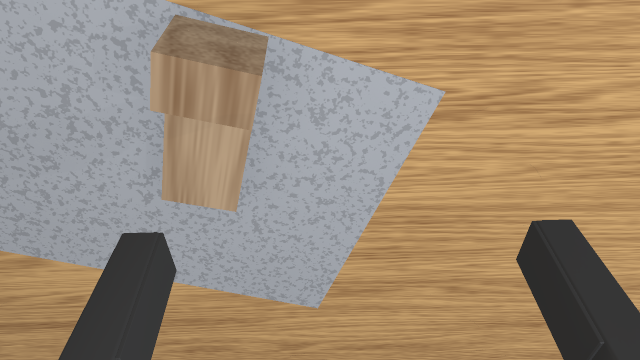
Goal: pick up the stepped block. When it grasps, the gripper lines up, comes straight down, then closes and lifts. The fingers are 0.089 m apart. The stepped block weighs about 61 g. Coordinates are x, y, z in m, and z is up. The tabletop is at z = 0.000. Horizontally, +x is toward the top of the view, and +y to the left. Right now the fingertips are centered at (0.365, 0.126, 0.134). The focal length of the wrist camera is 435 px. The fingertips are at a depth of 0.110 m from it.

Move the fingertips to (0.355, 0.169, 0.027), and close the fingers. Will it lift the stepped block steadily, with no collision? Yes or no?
Yes
